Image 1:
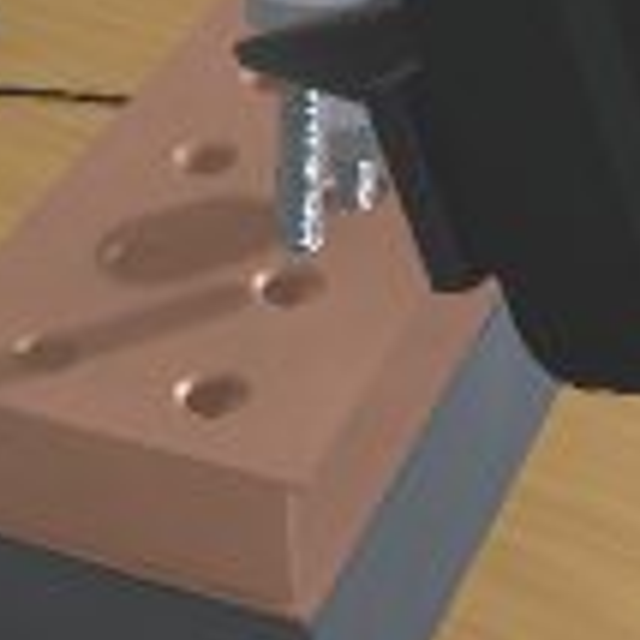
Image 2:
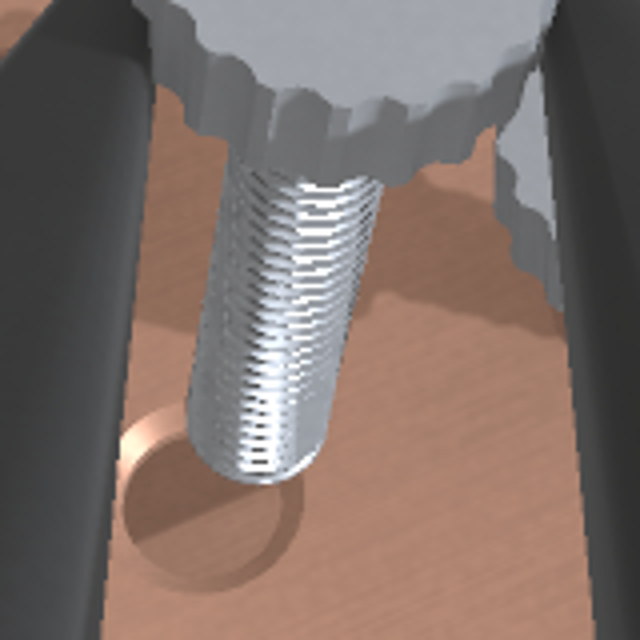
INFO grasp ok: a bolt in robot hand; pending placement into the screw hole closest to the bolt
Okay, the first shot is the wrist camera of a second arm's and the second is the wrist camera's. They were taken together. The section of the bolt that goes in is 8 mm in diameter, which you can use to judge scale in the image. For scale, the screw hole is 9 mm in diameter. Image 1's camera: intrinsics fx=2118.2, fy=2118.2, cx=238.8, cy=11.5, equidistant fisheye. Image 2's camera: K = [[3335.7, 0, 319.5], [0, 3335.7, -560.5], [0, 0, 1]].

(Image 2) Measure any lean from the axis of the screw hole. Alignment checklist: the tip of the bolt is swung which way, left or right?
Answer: left
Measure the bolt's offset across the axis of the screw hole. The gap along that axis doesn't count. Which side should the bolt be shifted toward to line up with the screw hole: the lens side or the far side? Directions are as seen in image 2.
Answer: the lens side
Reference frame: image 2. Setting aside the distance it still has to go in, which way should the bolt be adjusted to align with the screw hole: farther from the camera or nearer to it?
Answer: Nearer
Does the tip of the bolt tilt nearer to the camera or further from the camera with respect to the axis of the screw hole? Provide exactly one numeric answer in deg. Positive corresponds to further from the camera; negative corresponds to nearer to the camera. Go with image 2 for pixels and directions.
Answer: 1
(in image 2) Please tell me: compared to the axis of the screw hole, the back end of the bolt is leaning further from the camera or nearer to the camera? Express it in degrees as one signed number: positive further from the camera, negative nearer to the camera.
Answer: -1
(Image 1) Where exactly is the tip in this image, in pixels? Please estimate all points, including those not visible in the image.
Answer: (297, 241)
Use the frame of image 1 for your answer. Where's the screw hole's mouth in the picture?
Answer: (288, 285)
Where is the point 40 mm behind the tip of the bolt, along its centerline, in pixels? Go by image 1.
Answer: (308, 18)
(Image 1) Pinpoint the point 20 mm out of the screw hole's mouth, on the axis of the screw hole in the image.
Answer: (282, 184)
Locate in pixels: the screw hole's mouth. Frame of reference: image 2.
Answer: (201, 495)
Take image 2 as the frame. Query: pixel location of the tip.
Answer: (254, 421)
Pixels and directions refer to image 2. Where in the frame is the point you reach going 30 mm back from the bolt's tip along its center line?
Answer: (314, 125)
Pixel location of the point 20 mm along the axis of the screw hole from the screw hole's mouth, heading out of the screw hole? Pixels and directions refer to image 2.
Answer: (189, 313)
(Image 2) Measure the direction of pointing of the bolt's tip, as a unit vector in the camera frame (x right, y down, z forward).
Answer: [-0.11, 0.69, 0.72]
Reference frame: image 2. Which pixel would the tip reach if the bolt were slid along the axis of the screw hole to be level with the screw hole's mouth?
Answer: (257, 479)
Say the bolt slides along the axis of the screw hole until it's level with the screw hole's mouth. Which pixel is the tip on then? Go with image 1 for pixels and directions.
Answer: (299, 274)
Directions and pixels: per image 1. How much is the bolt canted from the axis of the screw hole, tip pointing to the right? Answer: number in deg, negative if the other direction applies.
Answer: -5
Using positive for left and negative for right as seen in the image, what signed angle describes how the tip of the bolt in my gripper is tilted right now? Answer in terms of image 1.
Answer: 5°
